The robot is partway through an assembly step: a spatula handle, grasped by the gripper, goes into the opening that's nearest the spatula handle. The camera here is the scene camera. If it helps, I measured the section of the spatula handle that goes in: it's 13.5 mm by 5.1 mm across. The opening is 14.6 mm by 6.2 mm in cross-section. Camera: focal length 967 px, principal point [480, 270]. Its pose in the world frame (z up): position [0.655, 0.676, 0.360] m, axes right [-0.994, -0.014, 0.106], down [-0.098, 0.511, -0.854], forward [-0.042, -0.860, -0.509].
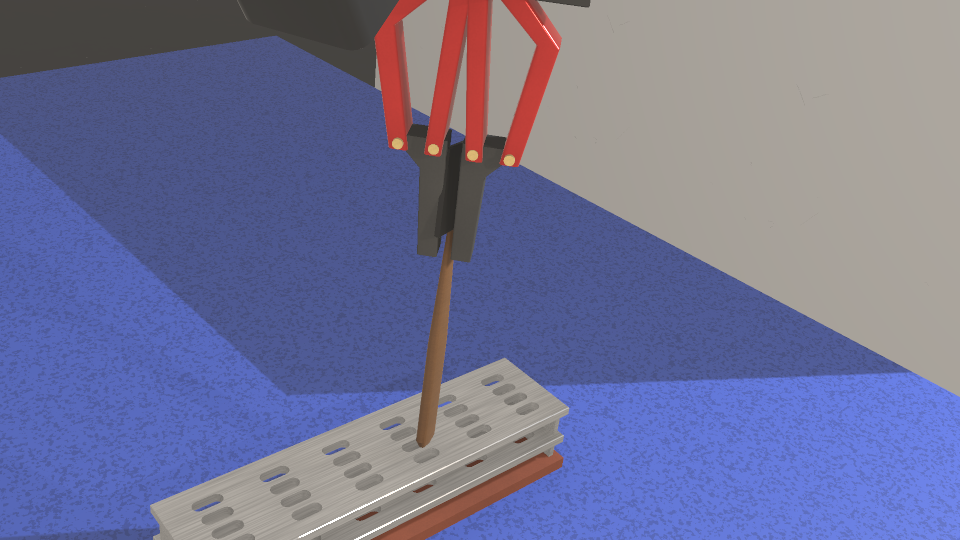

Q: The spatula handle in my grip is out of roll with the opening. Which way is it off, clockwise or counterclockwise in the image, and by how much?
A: Counterclockwise, by 25°.
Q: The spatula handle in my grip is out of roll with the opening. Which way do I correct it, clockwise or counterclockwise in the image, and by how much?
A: Clockwise, by 25°.
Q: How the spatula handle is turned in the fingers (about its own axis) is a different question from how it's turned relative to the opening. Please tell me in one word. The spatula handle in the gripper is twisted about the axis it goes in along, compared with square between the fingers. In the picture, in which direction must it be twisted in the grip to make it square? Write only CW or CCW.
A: CCW
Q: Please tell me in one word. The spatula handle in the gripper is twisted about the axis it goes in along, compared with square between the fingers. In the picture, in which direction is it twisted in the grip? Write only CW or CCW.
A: CW
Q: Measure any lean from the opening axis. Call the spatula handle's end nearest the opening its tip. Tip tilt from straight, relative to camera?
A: 9° toward the camera.
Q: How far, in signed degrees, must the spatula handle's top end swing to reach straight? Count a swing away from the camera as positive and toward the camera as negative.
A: -9°
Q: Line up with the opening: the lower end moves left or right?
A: Right
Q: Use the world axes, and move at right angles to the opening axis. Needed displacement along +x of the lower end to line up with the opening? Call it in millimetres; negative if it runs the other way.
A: -1.6
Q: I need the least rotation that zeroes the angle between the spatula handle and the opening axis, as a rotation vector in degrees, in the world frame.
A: [-9, 1, 0]
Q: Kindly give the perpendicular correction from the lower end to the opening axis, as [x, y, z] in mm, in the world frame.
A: [-1.6, 1.3, 0.0]
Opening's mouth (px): [426, 455]
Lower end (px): [424, 443]
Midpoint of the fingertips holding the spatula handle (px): [445, 251]
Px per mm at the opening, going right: 2.1
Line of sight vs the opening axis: 48°
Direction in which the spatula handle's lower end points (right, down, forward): [-0.13, 0.92, 0.36]
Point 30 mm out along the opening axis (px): [431, 407]
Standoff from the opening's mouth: 6.2 mm
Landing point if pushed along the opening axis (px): [423, 453]
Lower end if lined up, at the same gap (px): [427, 445]
